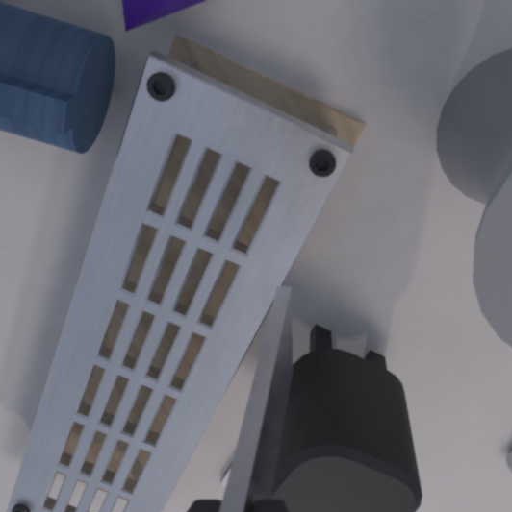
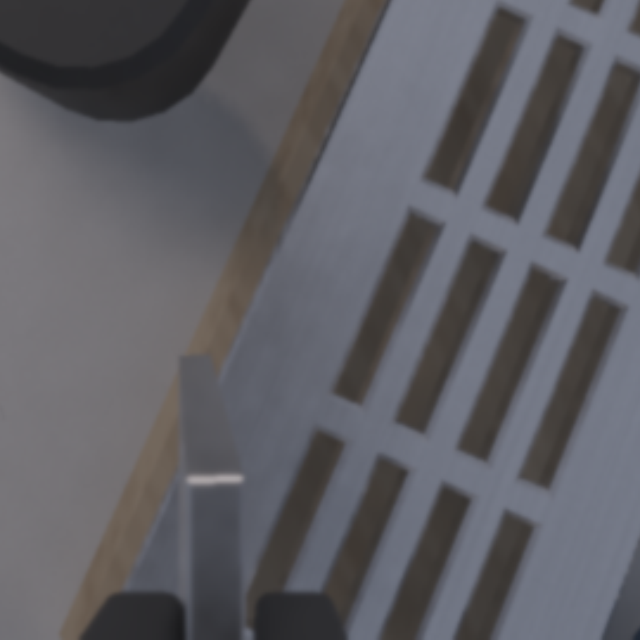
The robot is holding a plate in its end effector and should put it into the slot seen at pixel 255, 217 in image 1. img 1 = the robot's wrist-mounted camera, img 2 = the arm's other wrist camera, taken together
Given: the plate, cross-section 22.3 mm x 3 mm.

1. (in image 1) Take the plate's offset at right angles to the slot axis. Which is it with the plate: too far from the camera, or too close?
Too far from the camera, 8.7 mm.
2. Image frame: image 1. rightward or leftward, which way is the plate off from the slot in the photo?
rightward
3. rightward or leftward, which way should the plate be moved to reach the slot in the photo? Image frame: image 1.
leftward
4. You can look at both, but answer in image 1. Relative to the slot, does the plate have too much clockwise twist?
No.
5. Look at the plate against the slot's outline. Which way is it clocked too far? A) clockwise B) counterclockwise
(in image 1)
B
